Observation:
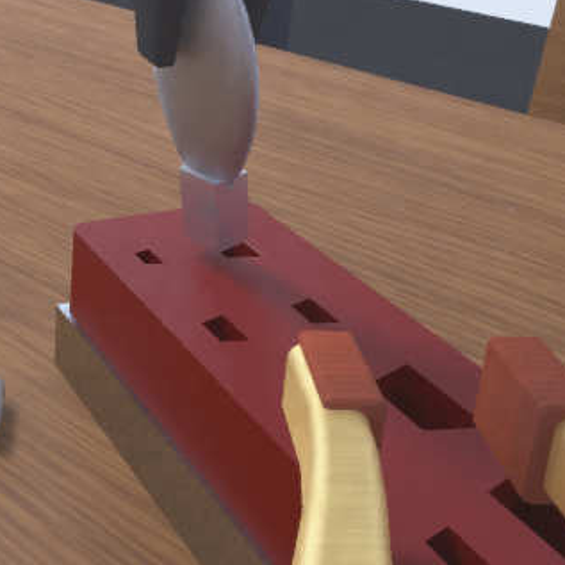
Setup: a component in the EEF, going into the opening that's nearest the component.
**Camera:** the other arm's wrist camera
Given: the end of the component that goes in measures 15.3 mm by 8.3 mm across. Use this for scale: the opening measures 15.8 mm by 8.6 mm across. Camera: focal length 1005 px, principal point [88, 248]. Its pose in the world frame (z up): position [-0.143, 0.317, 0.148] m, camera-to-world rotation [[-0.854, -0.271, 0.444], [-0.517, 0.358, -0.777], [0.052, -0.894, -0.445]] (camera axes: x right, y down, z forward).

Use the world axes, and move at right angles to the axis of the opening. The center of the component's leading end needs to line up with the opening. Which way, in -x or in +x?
-x

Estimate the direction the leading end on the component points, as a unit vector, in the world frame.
[-0.05, -0.25, -0.97]

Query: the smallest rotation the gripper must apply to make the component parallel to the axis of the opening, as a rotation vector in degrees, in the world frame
[14, -3, 0]

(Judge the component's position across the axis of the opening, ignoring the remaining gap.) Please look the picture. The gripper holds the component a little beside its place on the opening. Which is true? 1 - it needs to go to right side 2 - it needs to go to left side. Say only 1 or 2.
1

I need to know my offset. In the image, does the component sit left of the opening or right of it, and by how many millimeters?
Left of it, 4.1 mm

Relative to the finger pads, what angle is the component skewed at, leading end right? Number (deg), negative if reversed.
12

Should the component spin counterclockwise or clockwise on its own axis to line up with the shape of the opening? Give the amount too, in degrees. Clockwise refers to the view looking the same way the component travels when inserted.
clockwise, 18°

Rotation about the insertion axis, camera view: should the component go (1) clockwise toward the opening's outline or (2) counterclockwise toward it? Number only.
1

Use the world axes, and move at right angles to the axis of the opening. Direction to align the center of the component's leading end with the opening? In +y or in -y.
-y

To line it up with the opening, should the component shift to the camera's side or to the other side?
the other side

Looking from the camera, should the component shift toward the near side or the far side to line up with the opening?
Far side

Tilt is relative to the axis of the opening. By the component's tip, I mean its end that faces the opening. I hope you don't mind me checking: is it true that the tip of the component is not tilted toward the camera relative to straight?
Yes

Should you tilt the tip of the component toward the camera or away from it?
toward

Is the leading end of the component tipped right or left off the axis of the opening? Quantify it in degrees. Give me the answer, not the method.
right, 8°

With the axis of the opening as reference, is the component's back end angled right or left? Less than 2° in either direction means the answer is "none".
left

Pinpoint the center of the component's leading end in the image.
[213, 239]

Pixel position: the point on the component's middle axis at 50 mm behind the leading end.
[202, 47]

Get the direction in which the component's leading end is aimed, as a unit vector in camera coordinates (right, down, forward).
[0.12, 0.79, 0.60]

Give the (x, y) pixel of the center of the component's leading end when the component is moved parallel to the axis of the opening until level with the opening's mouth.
[211, 253]

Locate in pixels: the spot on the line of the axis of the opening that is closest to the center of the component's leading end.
[231, 230]
